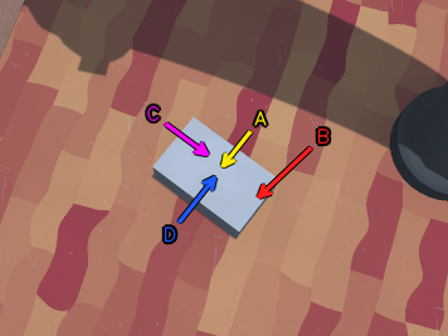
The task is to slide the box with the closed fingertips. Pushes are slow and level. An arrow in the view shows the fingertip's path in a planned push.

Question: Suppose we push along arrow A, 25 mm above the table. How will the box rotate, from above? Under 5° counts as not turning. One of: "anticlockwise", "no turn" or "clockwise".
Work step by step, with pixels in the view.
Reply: The push goes from (249, 132) to (223, 165).
In the view, it goes mostly down.
The center of mass is at (215, 179).
The push's line passes through the center of mass.
Pushing down, through the center of mass, slides it with almost no turn.
Answer: no turn
